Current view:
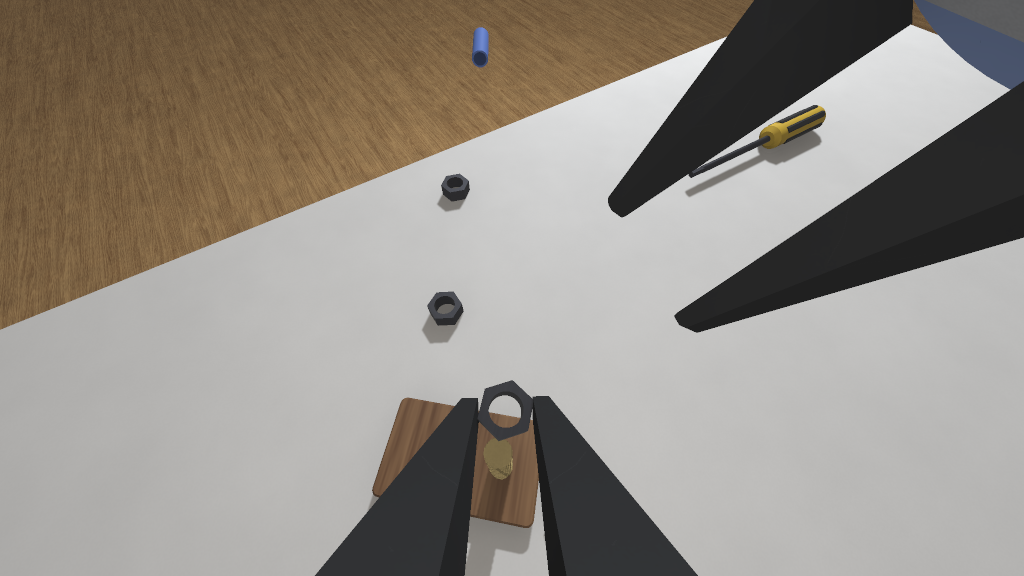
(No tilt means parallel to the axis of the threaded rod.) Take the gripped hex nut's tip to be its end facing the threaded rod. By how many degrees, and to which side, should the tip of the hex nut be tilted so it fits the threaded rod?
4° to the right

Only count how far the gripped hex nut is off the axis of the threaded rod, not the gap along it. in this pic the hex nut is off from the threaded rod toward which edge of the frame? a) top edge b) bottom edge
a

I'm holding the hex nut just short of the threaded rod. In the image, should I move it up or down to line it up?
down

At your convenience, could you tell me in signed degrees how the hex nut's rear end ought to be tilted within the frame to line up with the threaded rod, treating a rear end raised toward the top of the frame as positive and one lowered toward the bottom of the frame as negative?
+7°

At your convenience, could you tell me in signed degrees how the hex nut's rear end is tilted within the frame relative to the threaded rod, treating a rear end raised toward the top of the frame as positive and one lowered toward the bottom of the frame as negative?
-7°

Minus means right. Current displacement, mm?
-2 mm

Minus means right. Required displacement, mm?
2 mm

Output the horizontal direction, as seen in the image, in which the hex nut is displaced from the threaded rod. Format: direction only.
right
